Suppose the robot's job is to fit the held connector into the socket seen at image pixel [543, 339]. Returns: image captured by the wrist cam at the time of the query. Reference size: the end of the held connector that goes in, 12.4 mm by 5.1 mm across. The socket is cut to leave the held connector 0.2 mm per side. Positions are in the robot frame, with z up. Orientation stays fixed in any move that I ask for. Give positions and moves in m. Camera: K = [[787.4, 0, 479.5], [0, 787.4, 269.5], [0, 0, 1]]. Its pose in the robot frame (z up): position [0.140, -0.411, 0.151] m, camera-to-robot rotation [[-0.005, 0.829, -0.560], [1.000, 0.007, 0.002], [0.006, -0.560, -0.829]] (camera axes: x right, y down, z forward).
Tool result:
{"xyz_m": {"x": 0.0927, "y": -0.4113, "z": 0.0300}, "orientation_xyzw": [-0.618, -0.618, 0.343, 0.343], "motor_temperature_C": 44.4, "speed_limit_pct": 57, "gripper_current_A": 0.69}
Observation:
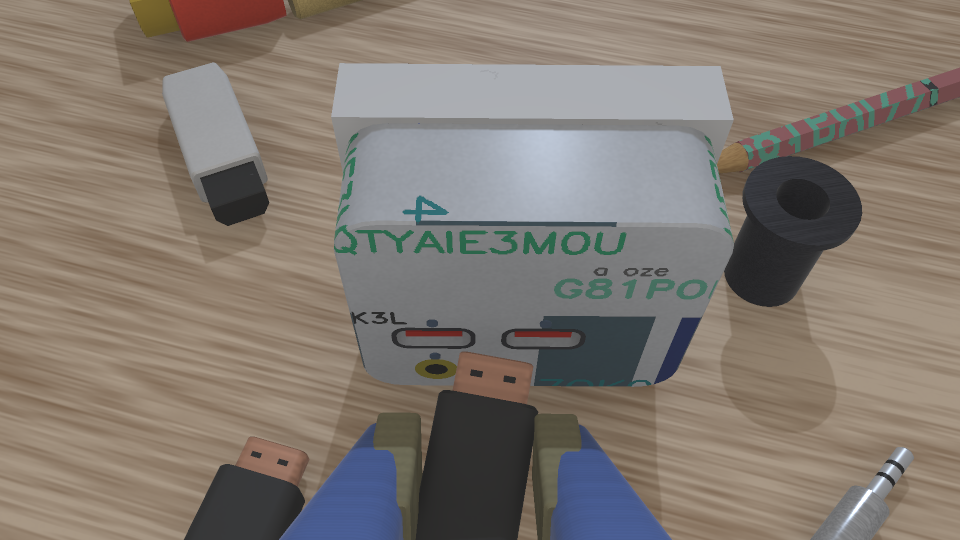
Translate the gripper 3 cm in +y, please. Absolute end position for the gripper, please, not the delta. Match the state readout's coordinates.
{"x": 0.0927, "y": -0.3813, "z": 0.0300}
